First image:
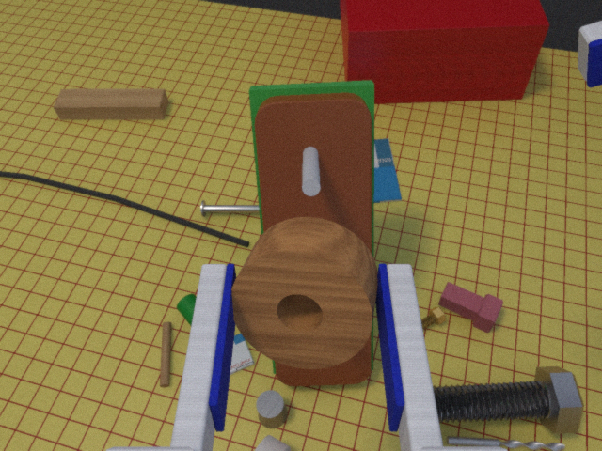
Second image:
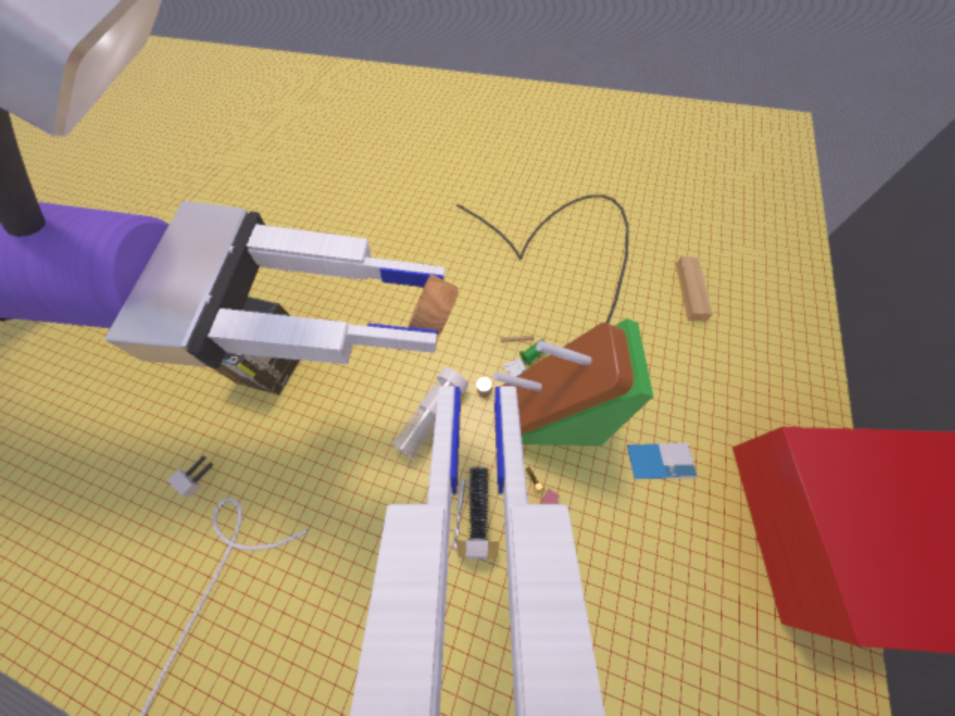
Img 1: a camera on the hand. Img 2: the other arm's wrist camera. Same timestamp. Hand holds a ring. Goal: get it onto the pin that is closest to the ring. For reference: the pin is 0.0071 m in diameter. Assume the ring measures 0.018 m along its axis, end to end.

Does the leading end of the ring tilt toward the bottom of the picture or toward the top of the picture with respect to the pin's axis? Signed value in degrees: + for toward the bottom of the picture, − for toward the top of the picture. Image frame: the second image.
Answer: +7.0
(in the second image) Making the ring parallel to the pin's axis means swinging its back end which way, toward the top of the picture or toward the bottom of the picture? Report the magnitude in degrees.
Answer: 7.0 degrees down
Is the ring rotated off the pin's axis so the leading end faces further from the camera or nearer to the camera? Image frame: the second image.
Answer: nearer
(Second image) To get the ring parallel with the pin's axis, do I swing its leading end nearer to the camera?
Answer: no
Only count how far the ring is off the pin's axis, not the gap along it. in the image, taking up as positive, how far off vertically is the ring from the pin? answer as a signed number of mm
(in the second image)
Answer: +1.1 mm
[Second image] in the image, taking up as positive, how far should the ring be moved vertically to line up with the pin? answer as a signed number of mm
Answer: -1.1 mm
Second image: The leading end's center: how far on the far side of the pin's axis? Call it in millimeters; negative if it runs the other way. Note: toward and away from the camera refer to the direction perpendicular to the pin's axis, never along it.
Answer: -1.5
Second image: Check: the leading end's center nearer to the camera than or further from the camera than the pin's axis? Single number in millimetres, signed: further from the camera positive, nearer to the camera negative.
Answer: -1.5
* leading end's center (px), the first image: (312, 274)
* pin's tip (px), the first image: (311, 187)
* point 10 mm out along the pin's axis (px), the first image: (311, 197)
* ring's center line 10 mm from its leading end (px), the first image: (305, 295)
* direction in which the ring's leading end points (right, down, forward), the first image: [0.19, -0.46, 0.87]
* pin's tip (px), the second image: (539, 345)
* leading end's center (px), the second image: (445, 314)
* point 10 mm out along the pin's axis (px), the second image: (527, 341)
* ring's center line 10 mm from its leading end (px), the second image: (430, 307)
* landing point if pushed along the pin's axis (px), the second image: (541, 344)
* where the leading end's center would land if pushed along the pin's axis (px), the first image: (311, 183)
